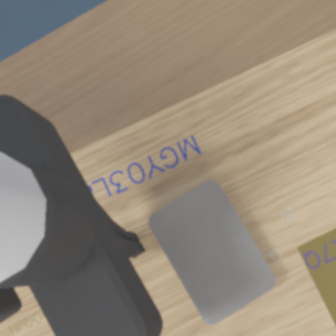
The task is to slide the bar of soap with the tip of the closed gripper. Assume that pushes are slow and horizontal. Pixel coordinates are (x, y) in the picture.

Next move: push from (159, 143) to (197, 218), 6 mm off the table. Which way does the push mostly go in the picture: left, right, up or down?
down

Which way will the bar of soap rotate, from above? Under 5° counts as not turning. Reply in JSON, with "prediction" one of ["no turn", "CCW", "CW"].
{"prediction": "no turn"}
